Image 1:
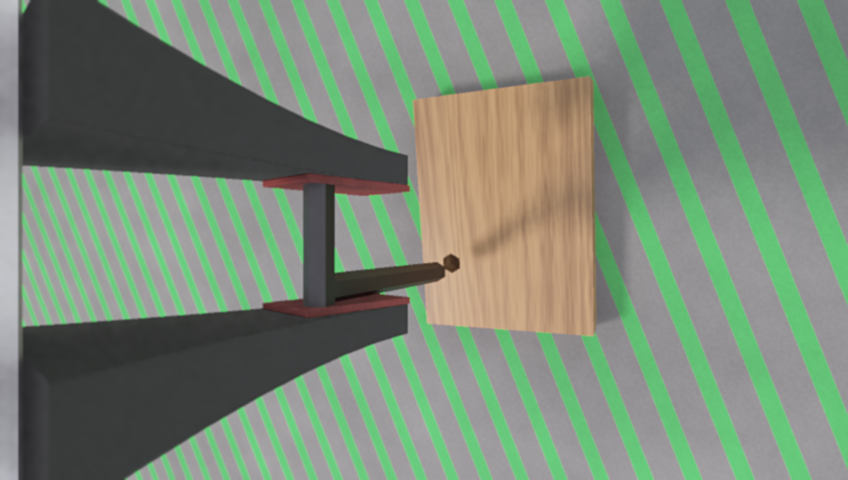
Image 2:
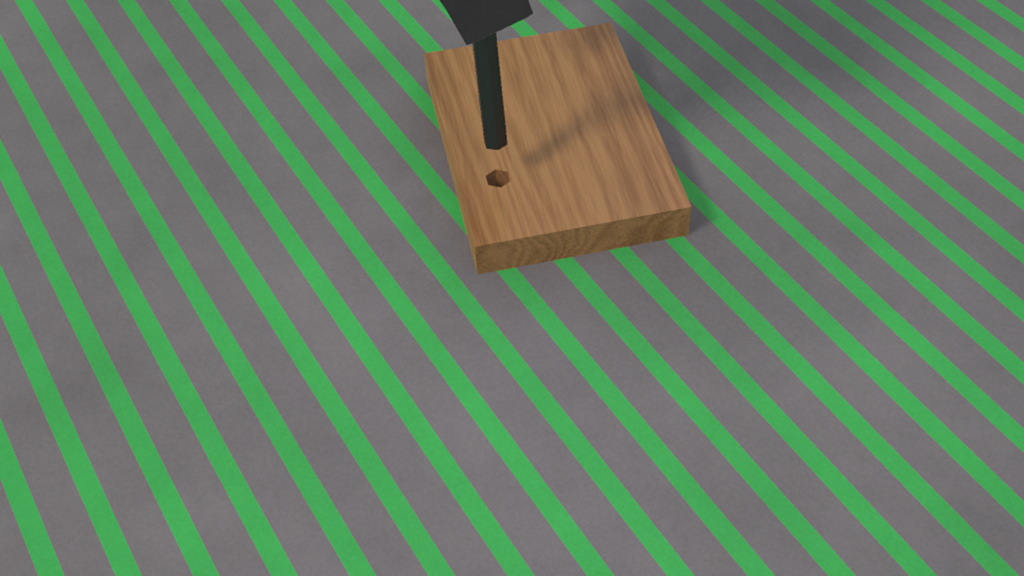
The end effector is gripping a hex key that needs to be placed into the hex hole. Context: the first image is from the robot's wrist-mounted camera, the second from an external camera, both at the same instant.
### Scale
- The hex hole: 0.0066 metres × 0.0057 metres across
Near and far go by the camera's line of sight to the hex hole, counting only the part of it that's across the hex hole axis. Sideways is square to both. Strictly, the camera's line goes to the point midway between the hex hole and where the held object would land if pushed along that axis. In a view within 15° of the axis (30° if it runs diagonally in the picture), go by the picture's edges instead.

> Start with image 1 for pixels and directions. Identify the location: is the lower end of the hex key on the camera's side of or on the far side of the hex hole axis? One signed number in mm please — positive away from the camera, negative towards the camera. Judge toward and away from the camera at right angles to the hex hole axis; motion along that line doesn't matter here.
0.2
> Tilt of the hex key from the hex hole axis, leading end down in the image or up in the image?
Down
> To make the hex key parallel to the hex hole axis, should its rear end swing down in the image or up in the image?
Down
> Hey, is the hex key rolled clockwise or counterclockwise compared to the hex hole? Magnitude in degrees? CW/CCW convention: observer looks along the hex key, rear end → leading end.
0 degrees
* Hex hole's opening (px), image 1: (451, 263)
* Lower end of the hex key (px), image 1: (437, 271)
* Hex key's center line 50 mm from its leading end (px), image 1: (341, 286)
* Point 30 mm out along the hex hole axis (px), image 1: (411, 285)
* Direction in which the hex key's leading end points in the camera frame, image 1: [0.42, 0.00, 0.91]
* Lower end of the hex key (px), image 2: (495, 144)
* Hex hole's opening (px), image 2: (498, 178)
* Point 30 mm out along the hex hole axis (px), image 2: (492, 84)
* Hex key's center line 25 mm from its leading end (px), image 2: (485, 52)
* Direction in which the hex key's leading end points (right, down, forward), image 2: [0.08, 0.74, 0.67]
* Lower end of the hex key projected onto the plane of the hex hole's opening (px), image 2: (498, 179)
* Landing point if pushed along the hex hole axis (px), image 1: (451, 264)
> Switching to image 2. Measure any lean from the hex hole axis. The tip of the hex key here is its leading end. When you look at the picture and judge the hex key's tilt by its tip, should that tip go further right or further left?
The tip should go further left.
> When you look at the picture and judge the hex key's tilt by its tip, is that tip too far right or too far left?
The tip is too far right.
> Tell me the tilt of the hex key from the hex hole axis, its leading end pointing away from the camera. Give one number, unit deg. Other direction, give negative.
-9
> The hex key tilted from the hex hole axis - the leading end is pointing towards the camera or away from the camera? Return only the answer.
Towards
